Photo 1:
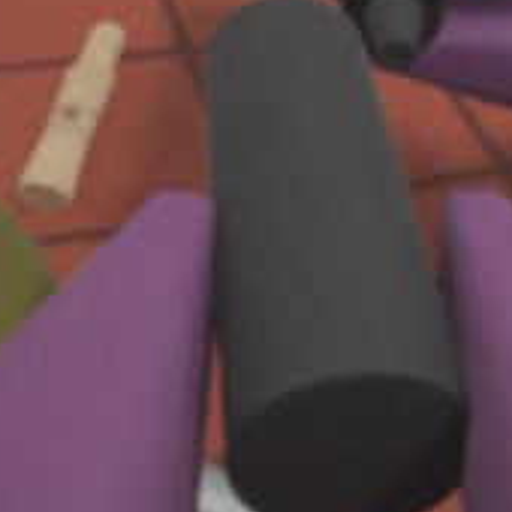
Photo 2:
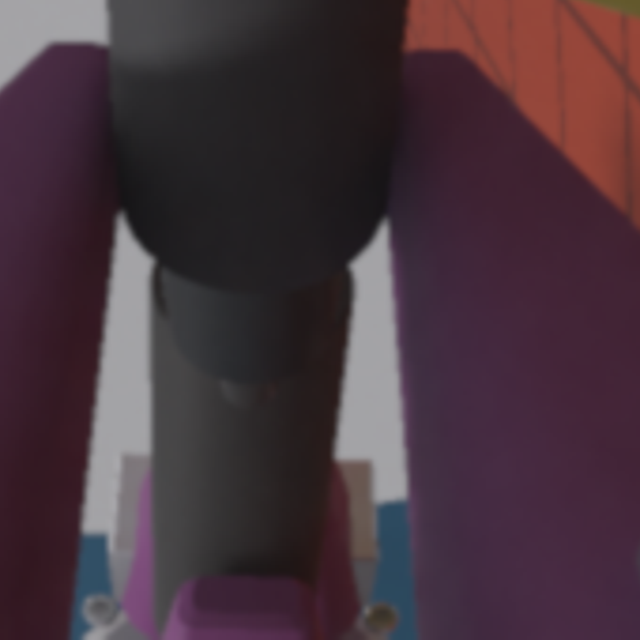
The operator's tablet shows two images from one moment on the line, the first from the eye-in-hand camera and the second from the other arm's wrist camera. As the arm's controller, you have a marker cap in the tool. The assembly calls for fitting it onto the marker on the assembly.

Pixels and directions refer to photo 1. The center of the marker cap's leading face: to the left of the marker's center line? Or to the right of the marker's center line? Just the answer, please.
Left
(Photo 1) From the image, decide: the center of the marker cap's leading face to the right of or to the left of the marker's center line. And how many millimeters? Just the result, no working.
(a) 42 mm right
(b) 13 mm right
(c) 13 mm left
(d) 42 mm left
c
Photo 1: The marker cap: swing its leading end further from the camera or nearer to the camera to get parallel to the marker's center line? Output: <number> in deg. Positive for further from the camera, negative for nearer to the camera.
-1
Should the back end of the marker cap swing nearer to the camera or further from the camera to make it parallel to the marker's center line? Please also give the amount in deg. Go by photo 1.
1° further
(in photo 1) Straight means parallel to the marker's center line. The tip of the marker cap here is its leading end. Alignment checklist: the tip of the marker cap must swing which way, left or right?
right
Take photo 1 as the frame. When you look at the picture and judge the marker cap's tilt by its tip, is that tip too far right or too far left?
The tip is too far left.
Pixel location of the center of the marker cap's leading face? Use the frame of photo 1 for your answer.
[284, 63]
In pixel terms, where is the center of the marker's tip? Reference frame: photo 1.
[398, 55]
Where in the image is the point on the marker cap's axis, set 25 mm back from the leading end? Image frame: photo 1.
[307, 194]
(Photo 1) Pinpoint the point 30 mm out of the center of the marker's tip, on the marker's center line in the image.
[416, 222]
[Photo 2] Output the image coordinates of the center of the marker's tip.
[249, 388]
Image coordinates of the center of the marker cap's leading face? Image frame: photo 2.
[252, 280]
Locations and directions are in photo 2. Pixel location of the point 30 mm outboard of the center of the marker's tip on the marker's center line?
[246, 549]
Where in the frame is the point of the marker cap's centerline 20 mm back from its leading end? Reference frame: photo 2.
[244, 418]
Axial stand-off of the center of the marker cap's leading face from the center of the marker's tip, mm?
1 mm
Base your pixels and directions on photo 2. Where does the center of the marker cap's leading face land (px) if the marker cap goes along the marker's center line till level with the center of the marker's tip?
[252, 270]
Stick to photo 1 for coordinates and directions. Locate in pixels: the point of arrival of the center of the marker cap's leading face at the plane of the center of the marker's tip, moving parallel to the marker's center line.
[285, 57]
